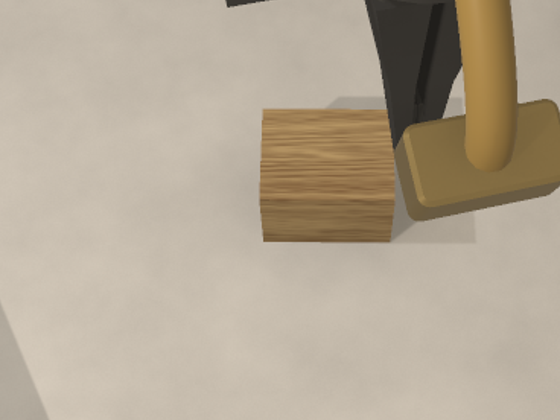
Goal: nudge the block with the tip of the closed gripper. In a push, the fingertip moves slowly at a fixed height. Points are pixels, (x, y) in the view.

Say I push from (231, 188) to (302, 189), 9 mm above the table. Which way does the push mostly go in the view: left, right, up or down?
right

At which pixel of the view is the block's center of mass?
(327, 176)

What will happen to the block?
It slides along with almost no turn.
